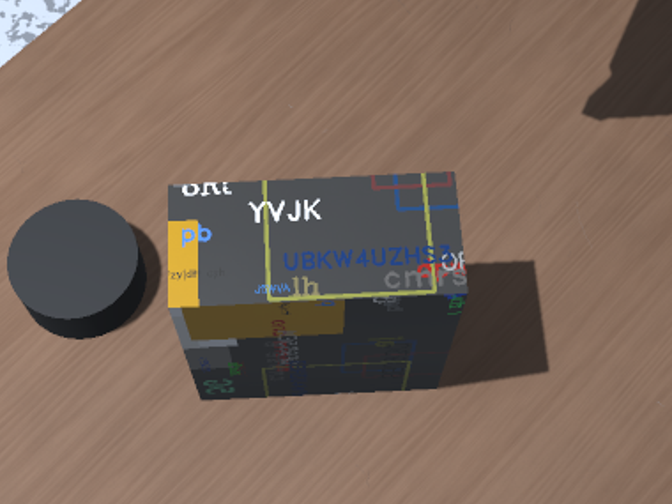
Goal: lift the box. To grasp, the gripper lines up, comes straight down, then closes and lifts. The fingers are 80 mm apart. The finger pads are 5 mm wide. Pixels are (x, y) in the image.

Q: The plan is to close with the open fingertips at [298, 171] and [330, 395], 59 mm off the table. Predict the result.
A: It's held firmly, and lifts cleanly.
